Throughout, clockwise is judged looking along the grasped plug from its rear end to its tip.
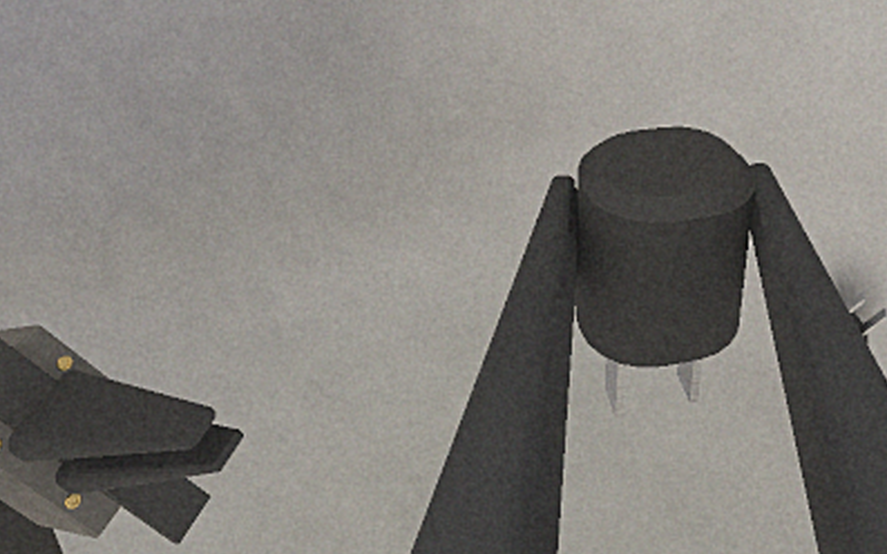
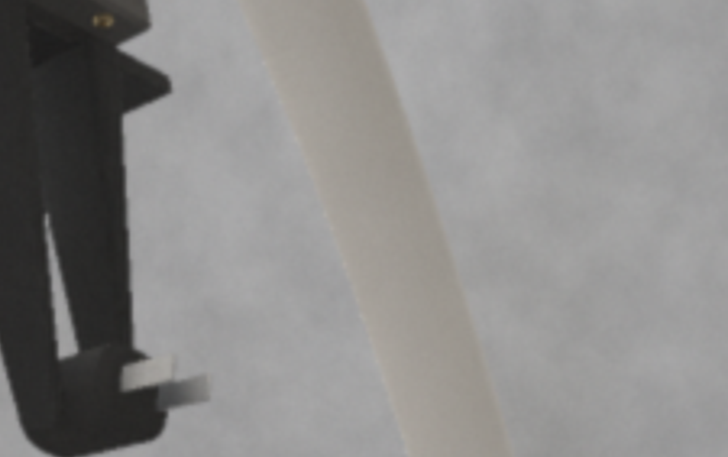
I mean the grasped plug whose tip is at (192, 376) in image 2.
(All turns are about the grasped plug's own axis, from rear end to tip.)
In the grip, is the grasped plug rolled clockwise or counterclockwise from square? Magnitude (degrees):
16° counterclockwise

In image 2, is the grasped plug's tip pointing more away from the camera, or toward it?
toward

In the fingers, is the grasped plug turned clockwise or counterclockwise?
counterclockwise
